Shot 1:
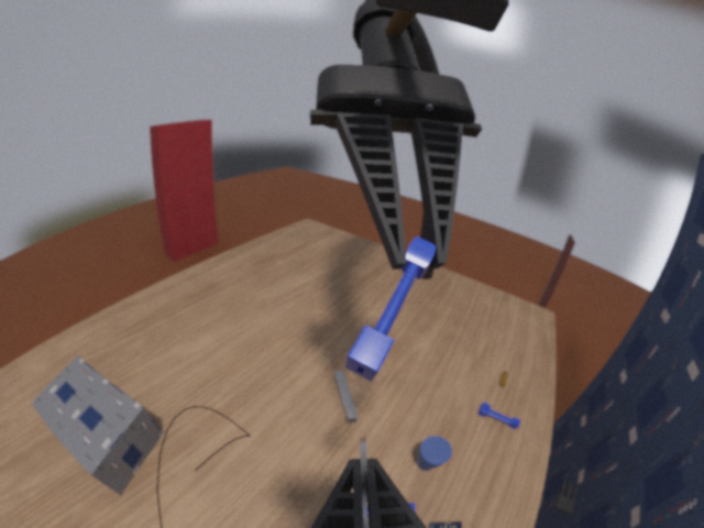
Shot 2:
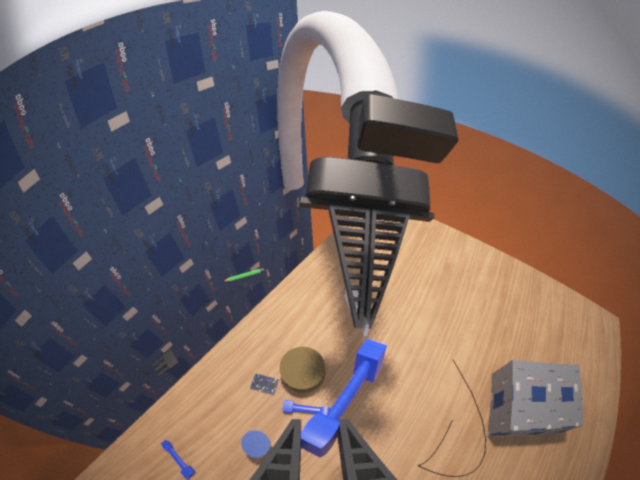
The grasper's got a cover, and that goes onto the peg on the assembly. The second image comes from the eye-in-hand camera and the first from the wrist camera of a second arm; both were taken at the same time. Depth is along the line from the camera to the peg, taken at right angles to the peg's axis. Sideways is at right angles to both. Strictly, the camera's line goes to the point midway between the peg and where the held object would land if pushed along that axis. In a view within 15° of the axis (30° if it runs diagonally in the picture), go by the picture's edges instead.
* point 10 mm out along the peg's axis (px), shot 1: (362, 417)

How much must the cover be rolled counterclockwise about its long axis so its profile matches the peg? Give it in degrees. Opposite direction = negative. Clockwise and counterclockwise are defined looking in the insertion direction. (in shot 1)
+0.3

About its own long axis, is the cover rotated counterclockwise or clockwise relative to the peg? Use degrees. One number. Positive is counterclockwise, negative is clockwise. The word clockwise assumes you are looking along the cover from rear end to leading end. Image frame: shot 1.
-0.3

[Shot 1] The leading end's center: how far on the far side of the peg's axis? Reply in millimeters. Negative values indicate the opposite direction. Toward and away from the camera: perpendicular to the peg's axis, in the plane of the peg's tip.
+3.8

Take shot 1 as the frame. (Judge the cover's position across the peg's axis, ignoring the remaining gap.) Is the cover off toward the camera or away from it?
away
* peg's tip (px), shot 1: (363, 439)
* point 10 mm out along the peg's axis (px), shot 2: (368, 335)
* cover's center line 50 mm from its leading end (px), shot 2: (337, 410)

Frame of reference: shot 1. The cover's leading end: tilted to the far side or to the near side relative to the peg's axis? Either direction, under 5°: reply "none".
near side
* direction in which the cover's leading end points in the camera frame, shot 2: [0.51, -0.27, 0.82]
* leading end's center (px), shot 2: (374, 353)
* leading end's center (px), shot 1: (360, 369)
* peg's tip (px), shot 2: (366, 330)
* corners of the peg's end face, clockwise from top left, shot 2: (365, 324), (369, 324), (367, 335), (364, 335)
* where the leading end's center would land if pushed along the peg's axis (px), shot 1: (361, 437)
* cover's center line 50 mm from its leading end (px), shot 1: (406, 282)

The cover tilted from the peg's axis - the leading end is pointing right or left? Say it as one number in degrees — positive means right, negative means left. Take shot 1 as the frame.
-28.3
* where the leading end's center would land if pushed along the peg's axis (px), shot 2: (366, 334)

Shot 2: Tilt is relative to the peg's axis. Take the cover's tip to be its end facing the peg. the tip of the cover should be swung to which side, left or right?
left

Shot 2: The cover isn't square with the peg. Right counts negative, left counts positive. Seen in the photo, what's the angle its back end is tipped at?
33.9°
